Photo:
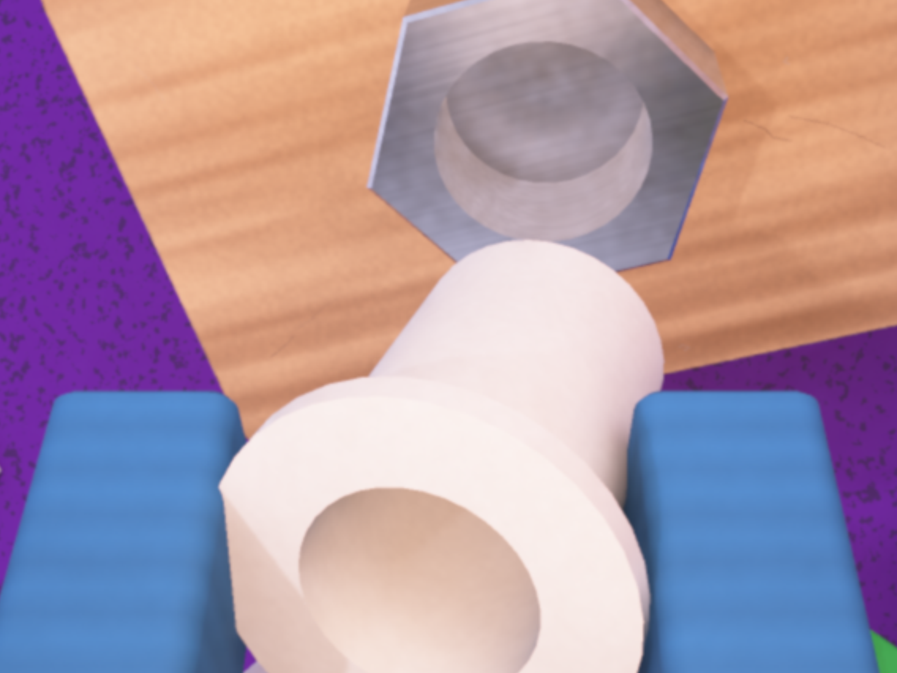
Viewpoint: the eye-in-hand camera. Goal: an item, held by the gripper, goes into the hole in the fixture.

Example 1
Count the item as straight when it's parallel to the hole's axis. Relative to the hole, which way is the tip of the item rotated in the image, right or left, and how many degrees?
Right, 13 degrees

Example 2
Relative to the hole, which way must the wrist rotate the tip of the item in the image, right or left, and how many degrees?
Left, 13 degrees

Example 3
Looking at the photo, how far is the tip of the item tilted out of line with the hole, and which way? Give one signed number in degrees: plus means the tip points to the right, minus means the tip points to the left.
13°

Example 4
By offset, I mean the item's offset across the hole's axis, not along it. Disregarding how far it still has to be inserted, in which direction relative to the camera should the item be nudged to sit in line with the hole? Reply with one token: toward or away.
toward

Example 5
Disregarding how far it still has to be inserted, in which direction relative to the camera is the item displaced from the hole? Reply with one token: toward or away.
away

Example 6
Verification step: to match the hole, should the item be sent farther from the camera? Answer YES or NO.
NO

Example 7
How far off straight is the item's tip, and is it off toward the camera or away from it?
4°, away from the camera

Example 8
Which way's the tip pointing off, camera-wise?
Away from the camera.

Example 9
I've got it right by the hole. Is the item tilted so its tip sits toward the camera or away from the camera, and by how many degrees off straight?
Tip away from the camera, 4°
